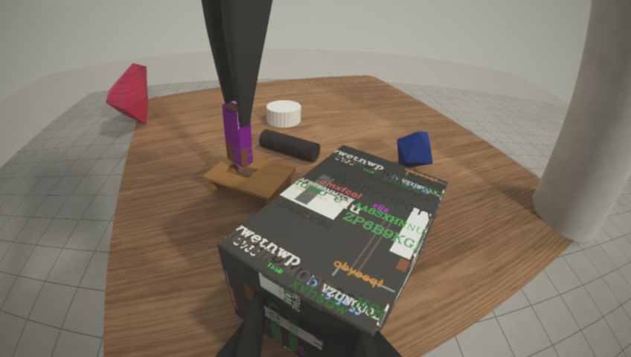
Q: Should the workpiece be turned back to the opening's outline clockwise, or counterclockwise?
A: counterclockwise

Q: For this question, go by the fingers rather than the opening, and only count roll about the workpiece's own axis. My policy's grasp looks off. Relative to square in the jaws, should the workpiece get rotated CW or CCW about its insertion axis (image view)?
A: CW
